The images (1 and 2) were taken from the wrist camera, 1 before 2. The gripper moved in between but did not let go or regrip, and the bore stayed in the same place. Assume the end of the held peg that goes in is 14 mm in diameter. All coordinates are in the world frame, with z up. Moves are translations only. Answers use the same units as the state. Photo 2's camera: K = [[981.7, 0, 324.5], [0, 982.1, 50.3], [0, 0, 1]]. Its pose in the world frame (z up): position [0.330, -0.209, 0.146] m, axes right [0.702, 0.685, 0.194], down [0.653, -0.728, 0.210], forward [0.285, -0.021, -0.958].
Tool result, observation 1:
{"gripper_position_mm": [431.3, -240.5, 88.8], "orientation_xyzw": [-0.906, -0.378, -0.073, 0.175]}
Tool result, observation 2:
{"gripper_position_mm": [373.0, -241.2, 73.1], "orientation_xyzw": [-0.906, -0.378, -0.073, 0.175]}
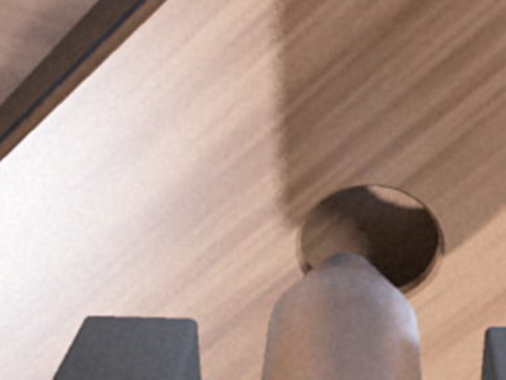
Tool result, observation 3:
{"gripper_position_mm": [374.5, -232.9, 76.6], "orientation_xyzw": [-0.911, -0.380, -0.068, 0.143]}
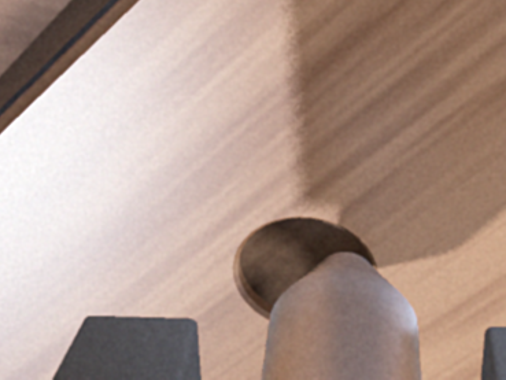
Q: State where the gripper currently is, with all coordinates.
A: [374.5, -232.9, 76.6]
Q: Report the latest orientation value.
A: [-0.911, -0.380, -0.068, 0.143]
